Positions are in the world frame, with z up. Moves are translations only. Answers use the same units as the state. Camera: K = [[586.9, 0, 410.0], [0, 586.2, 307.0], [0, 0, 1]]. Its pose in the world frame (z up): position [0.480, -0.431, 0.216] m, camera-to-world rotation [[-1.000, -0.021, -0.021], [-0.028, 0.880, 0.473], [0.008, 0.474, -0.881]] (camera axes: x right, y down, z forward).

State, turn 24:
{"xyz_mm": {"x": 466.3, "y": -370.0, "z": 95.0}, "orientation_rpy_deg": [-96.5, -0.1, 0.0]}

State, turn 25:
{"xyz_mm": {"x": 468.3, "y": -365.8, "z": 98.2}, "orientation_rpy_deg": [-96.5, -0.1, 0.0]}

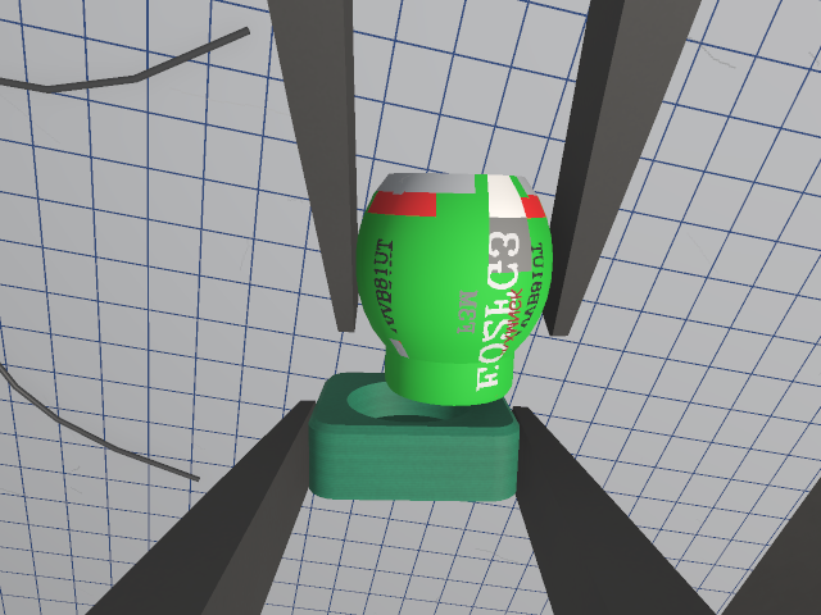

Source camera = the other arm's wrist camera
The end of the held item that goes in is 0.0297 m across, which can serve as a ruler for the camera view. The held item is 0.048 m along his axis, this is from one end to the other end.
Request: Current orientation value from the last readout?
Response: [-96.5, -0.1, 0.0]
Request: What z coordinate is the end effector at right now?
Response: 98.2 mm
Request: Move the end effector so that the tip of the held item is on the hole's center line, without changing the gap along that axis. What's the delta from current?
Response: {"x": 8.7, "y": 0.3, "z": -1.0}
